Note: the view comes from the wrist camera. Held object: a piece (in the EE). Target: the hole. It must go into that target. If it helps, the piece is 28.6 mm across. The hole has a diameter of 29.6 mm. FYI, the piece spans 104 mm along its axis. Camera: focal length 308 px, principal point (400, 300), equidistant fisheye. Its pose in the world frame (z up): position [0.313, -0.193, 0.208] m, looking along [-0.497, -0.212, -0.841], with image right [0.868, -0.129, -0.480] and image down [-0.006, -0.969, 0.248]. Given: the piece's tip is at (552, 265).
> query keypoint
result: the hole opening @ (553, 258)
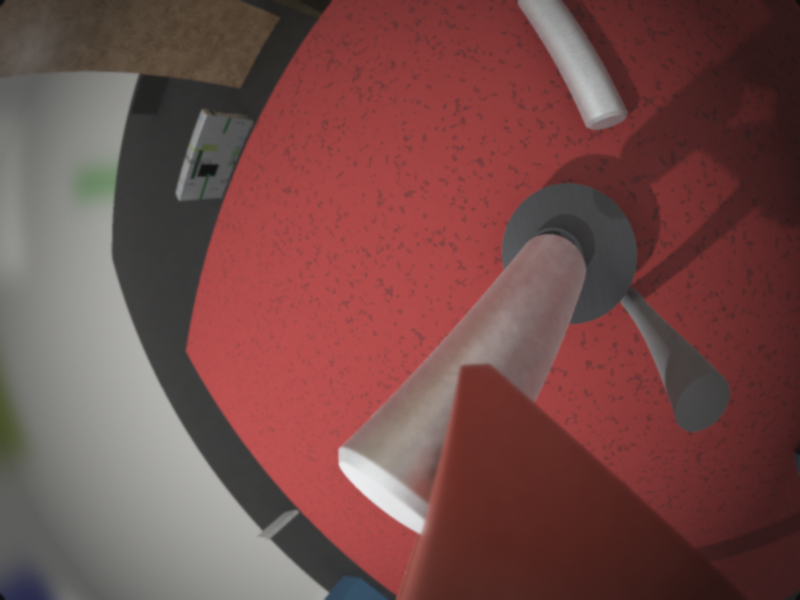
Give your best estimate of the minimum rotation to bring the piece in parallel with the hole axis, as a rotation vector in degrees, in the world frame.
[-17, 14, 0]
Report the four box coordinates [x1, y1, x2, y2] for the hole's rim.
[526, 230, 580, 286]
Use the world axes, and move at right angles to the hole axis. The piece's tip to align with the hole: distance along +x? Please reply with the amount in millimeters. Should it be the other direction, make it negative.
-0.4
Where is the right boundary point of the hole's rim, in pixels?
(580, 262)
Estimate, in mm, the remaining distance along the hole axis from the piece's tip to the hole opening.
Hard to tell from nearly end-on: probably 32 to 50 mm. A side view would settle it.
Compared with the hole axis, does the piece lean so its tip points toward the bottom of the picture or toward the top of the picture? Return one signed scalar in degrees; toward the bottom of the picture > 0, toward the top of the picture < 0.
-18
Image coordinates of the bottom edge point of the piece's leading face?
(551, 291)
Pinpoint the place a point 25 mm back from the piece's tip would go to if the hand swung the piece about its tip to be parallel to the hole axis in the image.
(551, 276)
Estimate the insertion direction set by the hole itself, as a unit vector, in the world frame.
[0.00, 0.00, -1.00]
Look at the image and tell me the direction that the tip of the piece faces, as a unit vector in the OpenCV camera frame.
[0.62, -0.51, 0.60]
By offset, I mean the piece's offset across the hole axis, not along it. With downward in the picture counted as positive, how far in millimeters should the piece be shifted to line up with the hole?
+2.0 mm
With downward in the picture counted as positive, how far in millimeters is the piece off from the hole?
-2.0 mm
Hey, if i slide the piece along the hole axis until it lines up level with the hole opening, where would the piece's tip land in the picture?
(553, 254)
